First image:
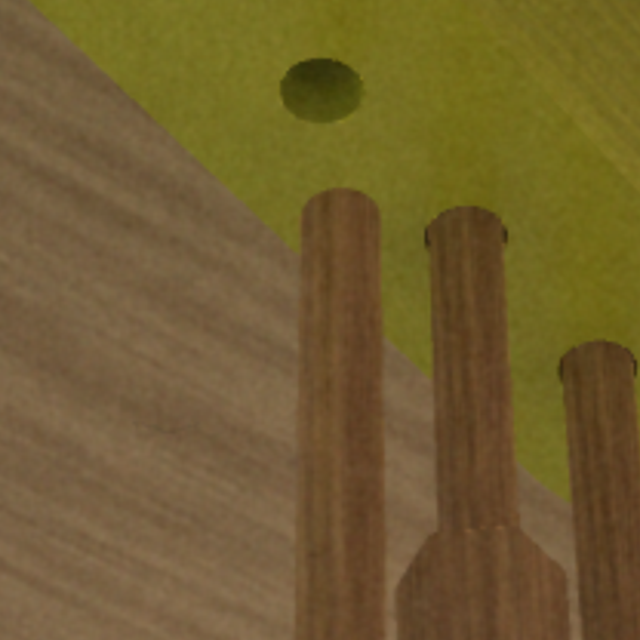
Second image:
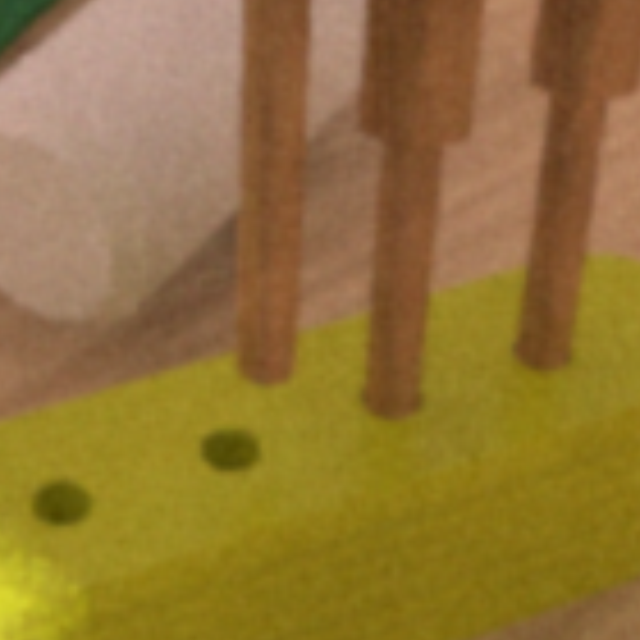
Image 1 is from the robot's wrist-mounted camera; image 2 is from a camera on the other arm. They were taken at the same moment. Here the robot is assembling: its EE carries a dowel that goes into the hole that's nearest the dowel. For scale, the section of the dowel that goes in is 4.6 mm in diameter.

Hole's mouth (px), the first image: (321, 92)
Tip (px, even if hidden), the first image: (340, 213)
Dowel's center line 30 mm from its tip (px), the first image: (340, 614)
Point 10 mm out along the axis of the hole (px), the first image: (320, 207)
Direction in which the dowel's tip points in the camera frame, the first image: [0.01, -0.74, 0.67]
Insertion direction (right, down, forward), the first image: [0.01, -0.74, 0.67]
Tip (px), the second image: (266, 369)
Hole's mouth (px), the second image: (231, 448)
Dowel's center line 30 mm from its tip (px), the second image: (276, 34)
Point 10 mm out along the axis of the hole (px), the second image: (232, 353)
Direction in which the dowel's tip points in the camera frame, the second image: [-0.05, 0.69, 0.72]
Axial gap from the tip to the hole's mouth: 0.8 cm
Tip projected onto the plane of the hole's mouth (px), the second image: (263, 444)
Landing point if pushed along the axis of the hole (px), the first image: (340, 124)
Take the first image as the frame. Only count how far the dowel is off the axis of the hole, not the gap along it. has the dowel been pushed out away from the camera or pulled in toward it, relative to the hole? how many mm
pushed out away from the camera, 2 mm
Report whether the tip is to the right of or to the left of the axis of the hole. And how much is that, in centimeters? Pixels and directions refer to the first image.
Right, 0.1 cm
